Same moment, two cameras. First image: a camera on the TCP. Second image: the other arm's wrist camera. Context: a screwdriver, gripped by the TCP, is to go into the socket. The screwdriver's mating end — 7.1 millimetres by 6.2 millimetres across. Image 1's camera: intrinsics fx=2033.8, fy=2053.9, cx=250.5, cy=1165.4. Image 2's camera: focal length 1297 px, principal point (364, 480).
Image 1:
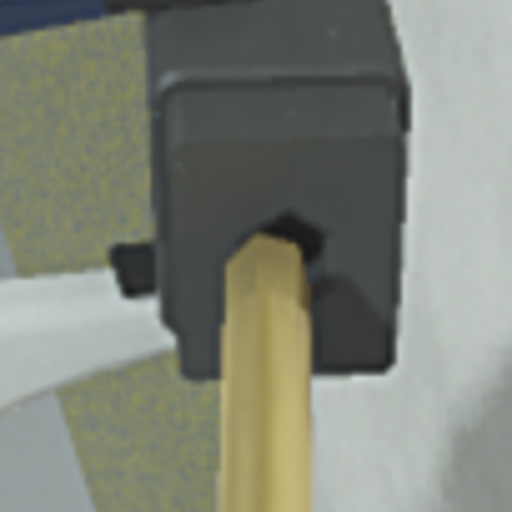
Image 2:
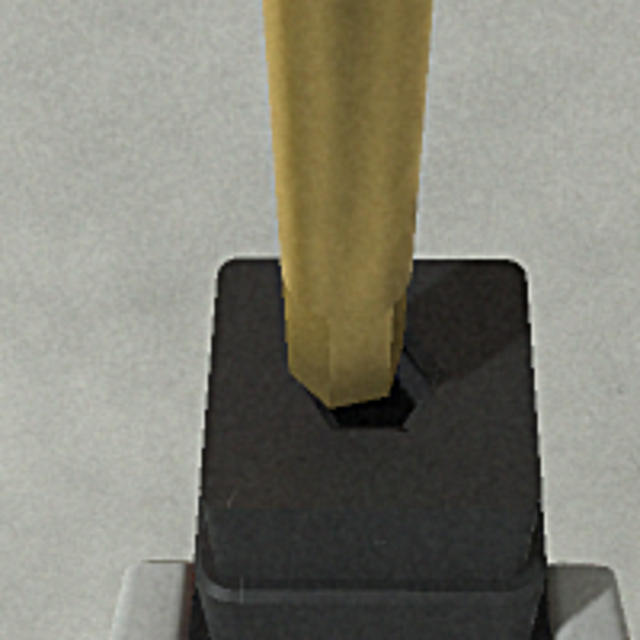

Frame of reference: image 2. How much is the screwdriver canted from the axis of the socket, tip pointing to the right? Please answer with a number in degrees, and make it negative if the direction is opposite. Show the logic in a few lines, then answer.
Tip at (346, 363)
20 mm back along its center line: (347, 138)
If it were straight, that would be at (340, 117)
The difference has a component of 6.5 px to the right
At about 20.97 px/mm, that's 6.5 / 20.97 = 0.3 mm
Its tail end leans asin(0.3 / 20) = 1° that way, so its tip points to the left
Final answer: -1
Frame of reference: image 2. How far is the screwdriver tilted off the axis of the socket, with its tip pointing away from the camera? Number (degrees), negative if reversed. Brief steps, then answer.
Tip at (346, 363)
20 mm back along its center line: (347, 138)
If it were straight, that would be at (340, 117)
The difference has a component of 20.0 px nearer to the camera
At about 15.08 px/mm, that's 20.0 / 15.08 = 1.3 mm
Its tail end leans asin(1.3 / 20) = 4° that way, so its tip points further from the camera
Final answer: 4
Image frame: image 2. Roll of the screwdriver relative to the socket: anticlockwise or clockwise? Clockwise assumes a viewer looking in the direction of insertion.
Anticlockwise
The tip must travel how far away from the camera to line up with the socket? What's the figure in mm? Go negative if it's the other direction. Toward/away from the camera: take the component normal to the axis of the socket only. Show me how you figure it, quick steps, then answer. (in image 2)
Image 2: tip at (346, 363), socket at (371, 376)
Image 1: tip at (267, 271), socket at (288, 263)
Let g be the gap along the axis, d the offset away from image 2's camera, and s the offset to the right in image 2
s ≈ -1.6 mm
In image 2 it looks 0.8 mm out along the axis: 0.58 g + 0.81 d + 0.01 s = 0.8
In image 1 it looks -1.9 mm across the axis (right is positive): 0.99 d - 0.14 s = -1.9
Solving: g = 4.4 mm, d = -2.1 mm
Final answer: 2.1
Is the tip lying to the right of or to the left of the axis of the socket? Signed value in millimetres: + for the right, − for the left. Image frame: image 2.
-1.6
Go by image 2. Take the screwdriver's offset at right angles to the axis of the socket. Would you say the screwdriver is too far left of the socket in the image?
Yes
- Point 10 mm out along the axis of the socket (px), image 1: (296, 322)
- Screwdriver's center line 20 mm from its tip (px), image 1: (266, 401)
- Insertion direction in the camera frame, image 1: [-0.06, -0.77, 0.64]
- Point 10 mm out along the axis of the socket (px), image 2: (371, 276)
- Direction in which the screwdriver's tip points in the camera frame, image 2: [-0.02, 0.45, 0.89]
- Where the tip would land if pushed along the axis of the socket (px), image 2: (347, 402)
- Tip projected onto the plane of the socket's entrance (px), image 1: (264, 247)
